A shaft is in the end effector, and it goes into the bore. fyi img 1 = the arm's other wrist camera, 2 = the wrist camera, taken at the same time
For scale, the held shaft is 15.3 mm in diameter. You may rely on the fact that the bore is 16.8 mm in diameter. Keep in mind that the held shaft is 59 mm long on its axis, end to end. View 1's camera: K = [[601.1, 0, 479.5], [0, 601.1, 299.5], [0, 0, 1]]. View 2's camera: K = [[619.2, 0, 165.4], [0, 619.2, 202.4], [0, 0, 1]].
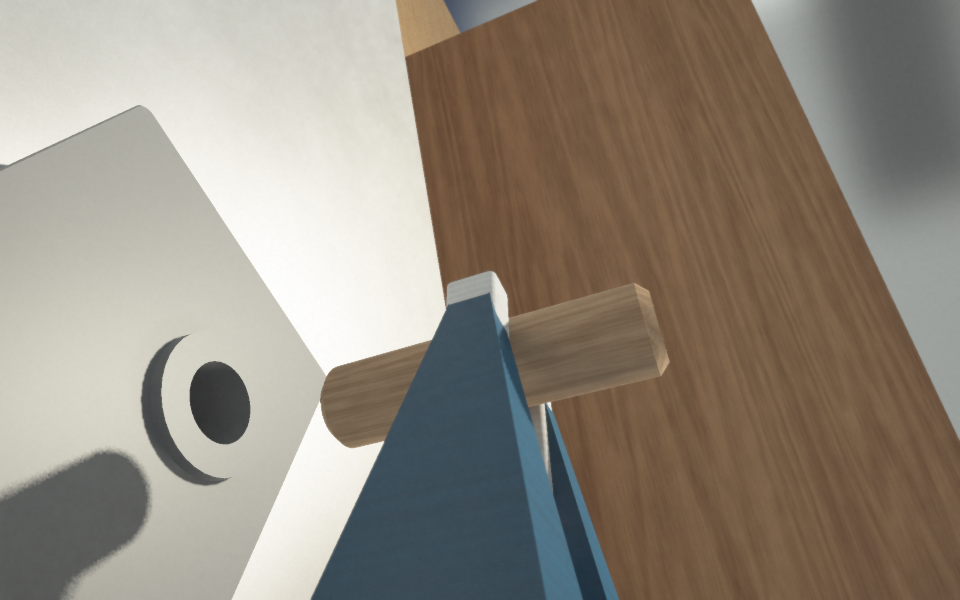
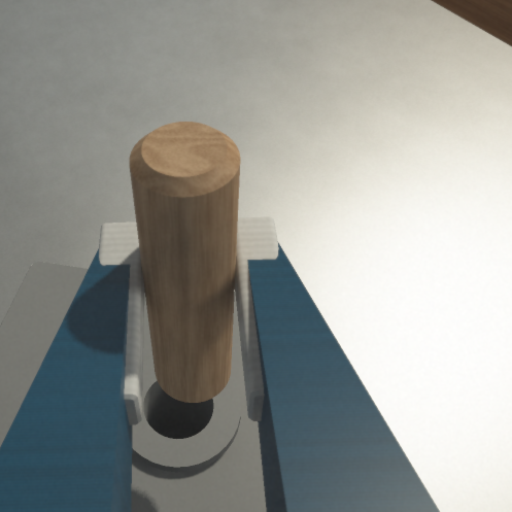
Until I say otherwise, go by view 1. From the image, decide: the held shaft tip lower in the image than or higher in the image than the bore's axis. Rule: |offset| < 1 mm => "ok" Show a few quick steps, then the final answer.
Tip at (338, 408), bore at (221, 402)
Gap along the axis ≈ 25.6 mm
Pushed straight in, it lands at (225, 439)
Its miss has a component of 36.7 px down in the image
Scale that way ≈ 5.09 px/mm
Offset = 36.7 / 5.09 = 7.2 mm
So: lower
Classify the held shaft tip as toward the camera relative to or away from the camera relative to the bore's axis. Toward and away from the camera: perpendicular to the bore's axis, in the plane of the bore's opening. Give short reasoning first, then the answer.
View 1: tip at (338, 408), bore at (221, 402)
View 2: tip at (192, 371), bore at (178, 404)
Let g be the gap along the axis, d the offset away from view 1's camera, and s the offset downward in view 1
s ≈ 7.2 mm
In view 1 it looks 18.6 mm out along the axis: 0.77 g + 0.64 d - 0.02 s = 18.6
In view 2 it looks 3.4 mm across the axis (right is positive): 0.77 d + 0.64 s = 3.4
Solving: g = 25.6 mm, d = -1.6 mm
So: toward
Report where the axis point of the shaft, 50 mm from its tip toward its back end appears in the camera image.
(603, 340)
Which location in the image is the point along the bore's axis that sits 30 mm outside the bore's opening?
(353, 364)
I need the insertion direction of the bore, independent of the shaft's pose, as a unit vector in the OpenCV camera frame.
[-0.93, 0.28, 0.26]
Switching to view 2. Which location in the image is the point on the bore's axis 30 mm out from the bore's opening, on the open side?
(172, 333)
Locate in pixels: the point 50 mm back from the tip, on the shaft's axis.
(185, 195)
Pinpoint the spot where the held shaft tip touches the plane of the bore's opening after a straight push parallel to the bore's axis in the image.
(195, 429)
